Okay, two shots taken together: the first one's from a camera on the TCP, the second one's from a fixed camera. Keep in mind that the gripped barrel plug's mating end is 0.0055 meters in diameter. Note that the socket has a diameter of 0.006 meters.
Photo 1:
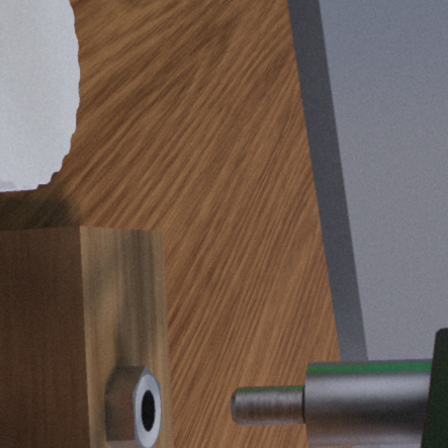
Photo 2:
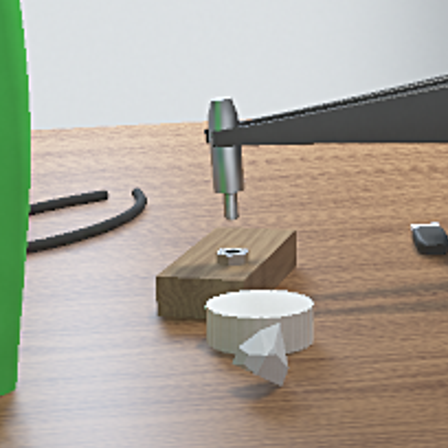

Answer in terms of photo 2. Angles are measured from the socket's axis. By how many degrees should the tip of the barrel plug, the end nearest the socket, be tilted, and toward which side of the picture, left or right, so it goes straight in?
3.9° to the left

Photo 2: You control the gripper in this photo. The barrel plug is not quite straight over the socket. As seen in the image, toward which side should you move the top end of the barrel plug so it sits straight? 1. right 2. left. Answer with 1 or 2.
1

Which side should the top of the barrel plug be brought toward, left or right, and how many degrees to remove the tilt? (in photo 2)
Right, 3.9°

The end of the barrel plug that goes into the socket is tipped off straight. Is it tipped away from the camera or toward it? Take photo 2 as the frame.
toward
